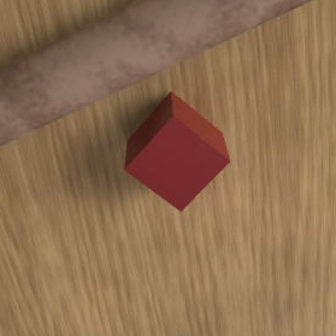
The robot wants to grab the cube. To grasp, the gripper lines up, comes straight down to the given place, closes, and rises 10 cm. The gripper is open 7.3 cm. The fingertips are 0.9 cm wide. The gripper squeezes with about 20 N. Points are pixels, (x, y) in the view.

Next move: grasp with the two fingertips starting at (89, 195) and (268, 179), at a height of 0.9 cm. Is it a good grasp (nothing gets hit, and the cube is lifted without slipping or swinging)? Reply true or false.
false
